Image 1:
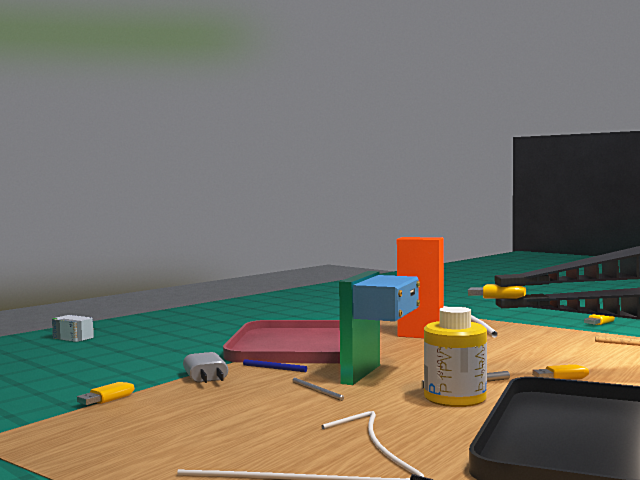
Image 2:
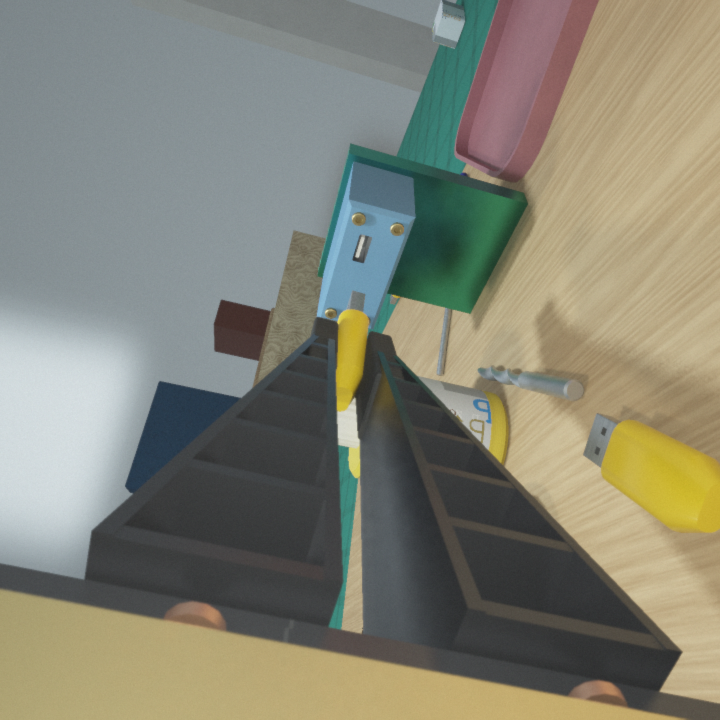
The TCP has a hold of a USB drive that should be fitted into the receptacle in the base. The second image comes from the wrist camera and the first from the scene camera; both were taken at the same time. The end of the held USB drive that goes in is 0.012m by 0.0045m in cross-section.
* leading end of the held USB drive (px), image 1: (469, 291)
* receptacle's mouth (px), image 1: (412, 292)
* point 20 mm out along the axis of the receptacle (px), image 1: (437, 293)
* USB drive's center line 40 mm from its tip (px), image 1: (521, 291)
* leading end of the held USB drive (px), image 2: (354, 305)
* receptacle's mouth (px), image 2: (362, 249)
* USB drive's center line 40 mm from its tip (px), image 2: (340, 393)
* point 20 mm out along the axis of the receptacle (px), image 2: (359, 278)
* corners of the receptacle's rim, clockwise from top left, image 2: (359, 233), (372, 237), (364, 263), (351, 260)
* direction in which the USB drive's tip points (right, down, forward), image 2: [0.09, -0.68, 0.73]
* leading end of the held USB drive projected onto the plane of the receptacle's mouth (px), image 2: (360, 235)
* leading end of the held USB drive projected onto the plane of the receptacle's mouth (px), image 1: (414, 288)
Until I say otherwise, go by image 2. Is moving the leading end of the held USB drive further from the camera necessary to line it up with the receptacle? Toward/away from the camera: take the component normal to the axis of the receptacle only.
yes
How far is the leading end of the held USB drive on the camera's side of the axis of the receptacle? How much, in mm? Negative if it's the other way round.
5.9
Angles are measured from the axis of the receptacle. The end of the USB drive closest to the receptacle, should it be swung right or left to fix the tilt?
It should be swung left.
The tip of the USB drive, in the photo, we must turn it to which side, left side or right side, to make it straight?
left
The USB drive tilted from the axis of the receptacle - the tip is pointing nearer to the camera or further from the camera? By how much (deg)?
further, 0.4 degrees
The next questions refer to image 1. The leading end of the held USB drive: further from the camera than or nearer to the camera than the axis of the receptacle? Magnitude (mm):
further, 5.2 mm
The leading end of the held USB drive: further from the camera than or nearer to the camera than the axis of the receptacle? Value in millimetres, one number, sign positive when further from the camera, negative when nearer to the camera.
5.2
